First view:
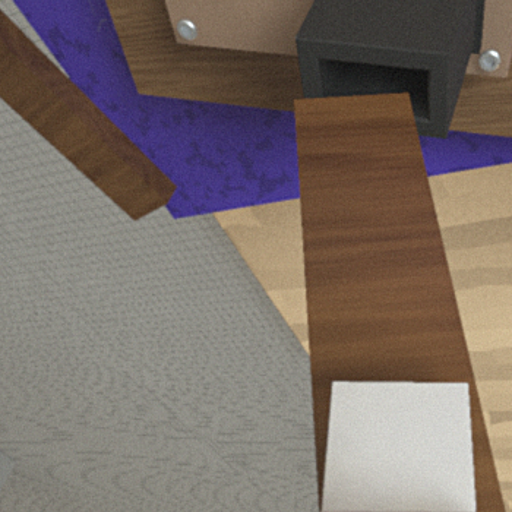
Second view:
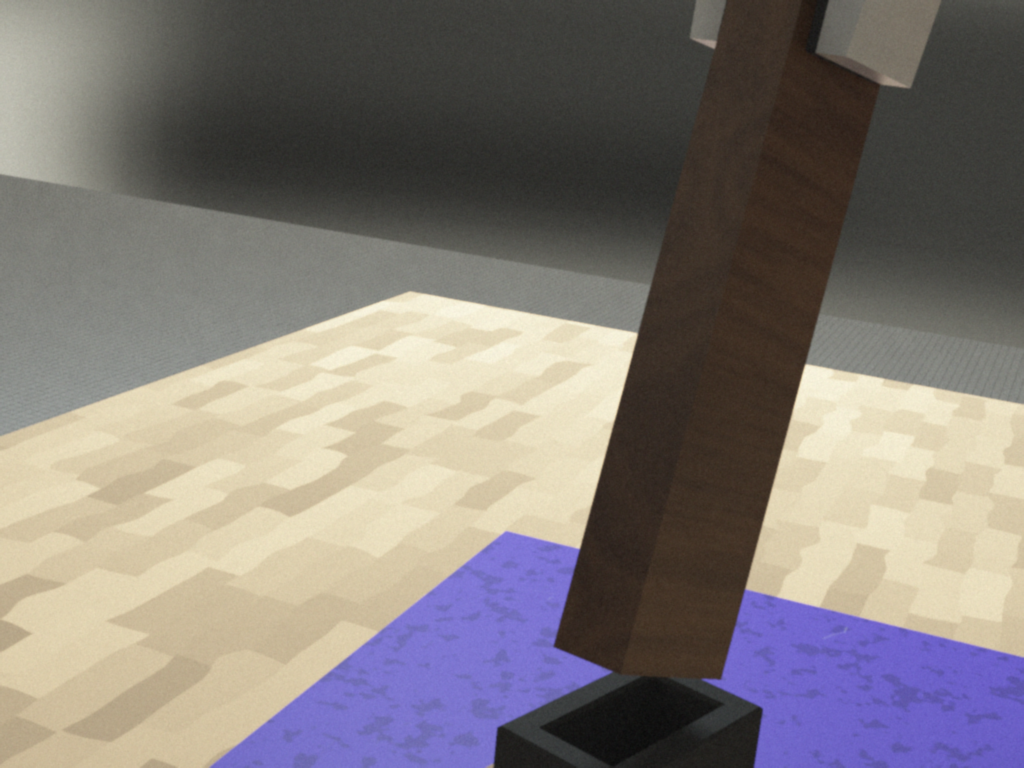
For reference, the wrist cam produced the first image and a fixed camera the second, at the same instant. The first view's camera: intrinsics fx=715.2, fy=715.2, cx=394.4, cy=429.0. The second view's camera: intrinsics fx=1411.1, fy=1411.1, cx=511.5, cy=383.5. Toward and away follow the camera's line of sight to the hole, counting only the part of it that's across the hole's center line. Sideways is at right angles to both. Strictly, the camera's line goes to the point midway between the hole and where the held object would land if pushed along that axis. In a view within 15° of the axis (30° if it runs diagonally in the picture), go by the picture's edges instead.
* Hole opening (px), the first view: (373, 91)
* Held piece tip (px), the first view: (352, 120)
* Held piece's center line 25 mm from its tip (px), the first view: (361, 183)
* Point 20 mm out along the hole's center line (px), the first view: (353, 141)
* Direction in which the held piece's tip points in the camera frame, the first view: [-0.11, -0.81, 0.58]
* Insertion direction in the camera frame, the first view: [0.22, -0.83, 0.51]
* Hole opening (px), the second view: (634, 715)
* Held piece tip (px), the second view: (639, 664)
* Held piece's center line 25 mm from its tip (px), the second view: (683, 501)
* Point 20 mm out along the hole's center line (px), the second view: (649, 596)
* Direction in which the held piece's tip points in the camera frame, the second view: [-0.26, 0.96, -0.02]
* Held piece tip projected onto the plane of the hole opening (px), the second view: (631, 725)
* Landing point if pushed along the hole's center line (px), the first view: (362, 95)

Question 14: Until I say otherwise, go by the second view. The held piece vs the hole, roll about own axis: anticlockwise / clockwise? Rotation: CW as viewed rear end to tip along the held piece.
Clockwise

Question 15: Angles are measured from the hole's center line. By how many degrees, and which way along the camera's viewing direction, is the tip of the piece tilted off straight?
18° toward the camera

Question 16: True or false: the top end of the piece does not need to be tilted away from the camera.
True

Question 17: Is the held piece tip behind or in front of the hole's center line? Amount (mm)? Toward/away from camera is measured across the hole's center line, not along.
3.2 mm in front

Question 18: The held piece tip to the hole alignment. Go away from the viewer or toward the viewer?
Away

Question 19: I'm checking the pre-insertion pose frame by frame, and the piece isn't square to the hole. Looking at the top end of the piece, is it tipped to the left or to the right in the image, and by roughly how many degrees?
To the right, about 8°

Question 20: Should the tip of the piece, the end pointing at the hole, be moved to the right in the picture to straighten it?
Yes

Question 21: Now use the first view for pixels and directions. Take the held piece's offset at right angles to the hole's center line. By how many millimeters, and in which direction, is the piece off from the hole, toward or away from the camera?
2.6 mm away from the camera

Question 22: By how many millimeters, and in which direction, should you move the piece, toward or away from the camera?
2.6 mm toward the camera

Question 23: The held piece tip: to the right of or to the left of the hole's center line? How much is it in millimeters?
1.9 mm left

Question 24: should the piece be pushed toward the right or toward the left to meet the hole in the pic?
toward the right

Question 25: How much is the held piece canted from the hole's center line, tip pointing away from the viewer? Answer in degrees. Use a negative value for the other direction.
+11

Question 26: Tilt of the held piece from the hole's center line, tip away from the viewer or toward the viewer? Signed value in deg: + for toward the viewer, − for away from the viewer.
-11
